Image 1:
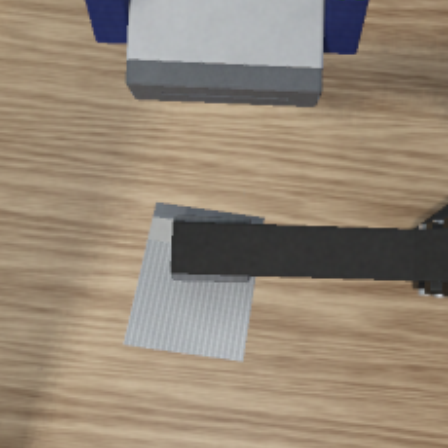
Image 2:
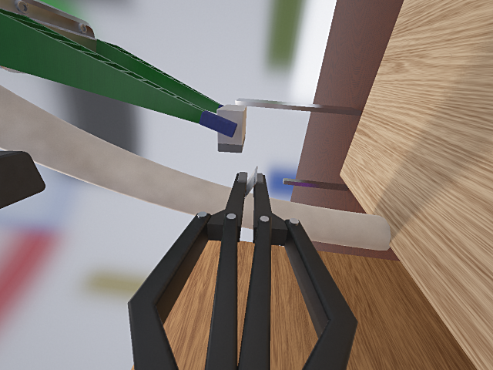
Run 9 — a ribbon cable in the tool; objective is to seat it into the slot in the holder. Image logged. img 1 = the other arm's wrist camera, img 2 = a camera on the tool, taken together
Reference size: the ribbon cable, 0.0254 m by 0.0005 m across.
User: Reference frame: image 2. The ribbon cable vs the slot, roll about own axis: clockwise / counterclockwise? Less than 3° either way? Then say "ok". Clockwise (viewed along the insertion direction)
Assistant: ok
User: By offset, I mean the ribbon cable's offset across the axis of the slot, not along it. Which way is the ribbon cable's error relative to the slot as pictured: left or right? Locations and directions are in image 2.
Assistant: Right
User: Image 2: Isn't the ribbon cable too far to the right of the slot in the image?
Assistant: Yes
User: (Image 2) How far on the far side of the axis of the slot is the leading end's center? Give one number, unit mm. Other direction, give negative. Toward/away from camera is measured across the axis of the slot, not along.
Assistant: 2
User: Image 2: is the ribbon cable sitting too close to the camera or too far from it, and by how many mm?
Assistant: too far from the camera, 2 mm
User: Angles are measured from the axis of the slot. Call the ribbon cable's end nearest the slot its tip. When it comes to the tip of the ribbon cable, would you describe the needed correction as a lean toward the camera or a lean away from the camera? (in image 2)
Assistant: Away
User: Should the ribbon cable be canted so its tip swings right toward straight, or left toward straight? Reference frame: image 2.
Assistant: Left
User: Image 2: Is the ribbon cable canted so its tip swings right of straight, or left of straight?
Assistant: Right
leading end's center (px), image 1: [210, 210]
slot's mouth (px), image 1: [225, 96]
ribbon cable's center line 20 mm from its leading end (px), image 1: [195, 287]
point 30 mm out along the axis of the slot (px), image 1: [220, 238]
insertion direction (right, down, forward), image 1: [0.03, -1.00, 0.05]
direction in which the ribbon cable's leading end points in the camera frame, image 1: [0.11, -0.86, 0.50]
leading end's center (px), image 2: [256, 173]
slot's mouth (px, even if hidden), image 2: [233, 144]
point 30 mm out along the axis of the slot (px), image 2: [232, 182]
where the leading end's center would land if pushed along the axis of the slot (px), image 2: [259, 144]
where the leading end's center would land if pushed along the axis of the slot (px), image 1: [214, 113]
